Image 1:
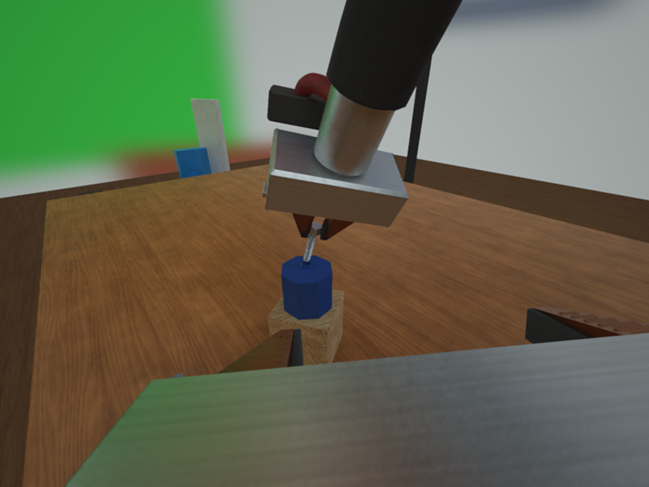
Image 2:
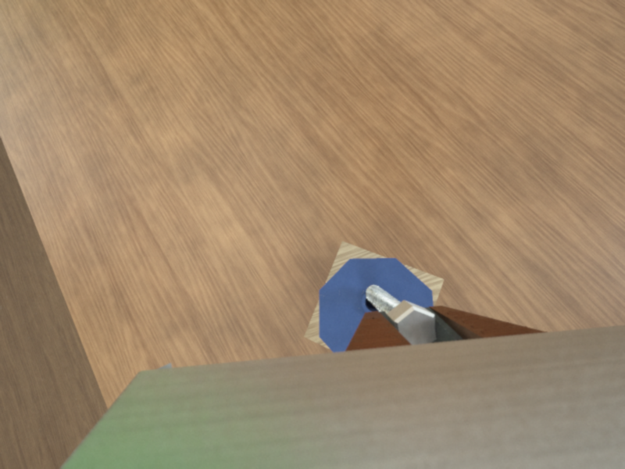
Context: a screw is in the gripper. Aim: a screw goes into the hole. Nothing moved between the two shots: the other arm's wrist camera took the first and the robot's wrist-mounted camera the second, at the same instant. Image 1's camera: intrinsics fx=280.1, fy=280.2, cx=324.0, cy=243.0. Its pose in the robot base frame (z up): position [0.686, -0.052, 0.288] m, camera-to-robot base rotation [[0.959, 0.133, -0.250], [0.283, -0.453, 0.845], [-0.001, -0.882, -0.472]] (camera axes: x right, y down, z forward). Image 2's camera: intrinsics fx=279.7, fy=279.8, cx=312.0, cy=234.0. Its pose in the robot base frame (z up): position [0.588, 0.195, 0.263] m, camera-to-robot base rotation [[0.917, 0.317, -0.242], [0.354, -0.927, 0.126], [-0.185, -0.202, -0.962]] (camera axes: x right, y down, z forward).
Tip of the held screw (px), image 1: (306, 258)
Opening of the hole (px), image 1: (306, 263)
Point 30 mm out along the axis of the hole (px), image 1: (305, 239)
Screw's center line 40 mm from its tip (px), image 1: (314, 231)
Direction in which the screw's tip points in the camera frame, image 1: [-0.25, 0.74, 0.63]
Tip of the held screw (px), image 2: (373, 293)
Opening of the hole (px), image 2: (374, 302)
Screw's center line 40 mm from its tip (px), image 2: (407, 322)
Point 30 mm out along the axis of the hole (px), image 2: (376, 305)
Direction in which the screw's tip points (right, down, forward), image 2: [-0.05, -0.02, 1.00]
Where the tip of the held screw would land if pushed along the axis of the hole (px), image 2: (373, 293)
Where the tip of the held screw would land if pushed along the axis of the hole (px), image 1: (306, 261)

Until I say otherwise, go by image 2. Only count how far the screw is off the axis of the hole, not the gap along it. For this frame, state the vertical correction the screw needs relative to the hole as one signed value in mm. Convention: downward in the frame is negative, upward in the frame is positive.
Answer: -4 mm

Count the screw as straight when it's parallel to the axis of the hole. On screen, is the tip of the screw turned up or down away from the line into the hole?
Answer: up

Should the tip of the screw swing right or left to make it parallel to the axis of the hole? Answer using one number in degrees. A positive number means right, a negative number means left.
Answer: 13

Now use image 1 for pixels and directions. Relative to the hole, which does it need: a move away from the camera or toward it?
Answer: toward

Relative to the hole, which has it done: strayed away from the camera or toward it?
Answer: away

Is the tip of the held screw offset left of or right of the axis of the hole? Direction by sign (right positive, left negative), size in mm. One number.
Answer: 0
